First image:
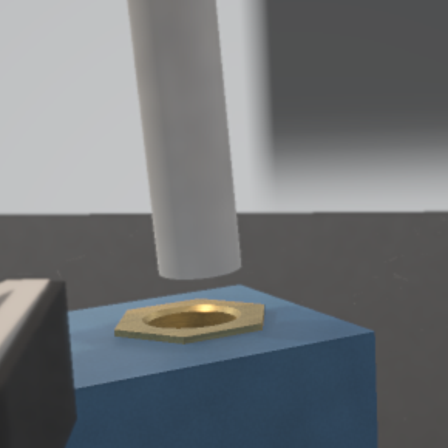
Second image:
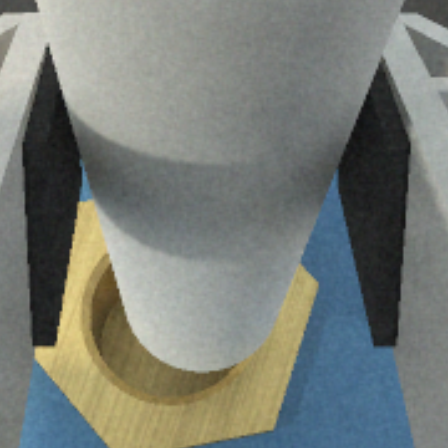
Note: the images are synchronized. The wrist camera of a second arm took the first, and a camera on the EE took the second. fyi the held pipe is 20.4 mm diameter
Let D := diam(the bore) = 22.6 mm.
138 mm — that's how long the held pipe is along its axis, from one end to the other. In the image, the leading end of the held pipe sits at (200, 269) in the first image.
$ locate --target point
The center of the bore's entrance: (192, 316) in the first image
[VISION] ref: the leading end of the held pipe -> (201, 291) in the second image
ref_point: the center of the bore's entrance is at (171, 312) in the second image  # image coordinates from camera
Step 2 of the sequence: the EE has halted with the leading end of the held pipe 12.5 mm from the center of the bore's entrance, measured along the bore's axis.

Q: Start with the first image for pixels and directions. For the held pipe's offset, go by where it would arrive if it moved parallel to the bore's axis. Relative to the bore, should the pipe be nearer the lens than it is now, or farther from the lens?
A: Farther
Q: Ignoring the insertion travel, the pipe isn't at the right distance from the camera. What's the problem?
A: It's too close to the camera.
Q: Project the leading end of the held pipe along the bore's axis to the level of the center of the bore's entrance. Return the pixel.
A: (203, 318)
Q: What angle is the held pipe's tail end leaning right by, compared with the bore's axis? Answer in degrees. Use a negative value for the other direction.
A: -2
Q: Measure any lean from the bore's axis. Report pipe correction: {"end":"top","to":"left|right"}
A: {"end":"top","to":"right"}
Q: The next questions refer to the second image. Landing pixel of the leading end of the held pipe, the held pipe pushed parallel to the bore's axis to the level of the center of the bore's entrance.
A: (201, 311)
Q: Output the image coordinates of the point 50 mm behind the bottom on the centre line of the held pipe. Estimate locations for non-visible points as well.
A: (206, 202)
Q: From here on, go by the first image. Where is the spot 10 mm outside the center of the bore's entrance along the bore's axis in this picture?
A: (189, 277)
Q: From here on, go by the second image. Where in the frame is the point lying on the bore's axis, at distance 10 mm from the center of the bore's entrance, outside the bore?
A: (170, 297)
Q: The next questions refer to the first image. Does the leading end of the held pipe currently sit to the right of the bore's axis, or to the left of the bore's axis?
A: right
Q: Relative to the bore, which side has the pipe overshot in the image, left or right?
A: Right
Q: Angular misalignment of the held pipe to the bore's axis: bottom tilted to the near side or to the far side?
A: far side
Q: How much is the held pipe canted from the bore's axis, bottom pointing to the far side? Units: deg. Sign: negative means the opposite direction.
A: 2
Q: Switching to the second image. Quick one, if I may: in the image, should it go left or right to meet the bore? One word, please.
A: left
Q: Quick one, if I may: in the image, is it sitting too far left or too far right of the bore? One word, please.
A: right
